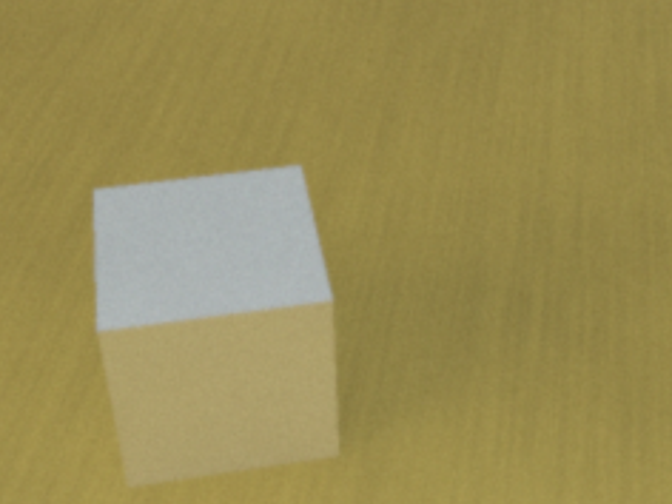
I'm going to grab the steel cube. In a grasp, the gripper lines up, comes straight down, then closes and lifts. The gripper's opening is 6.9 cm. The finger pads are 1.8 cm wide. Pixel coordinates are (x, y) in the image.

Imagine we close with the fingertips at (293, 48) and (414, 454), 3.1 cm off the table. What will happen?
The fingers miss it, and close on air.
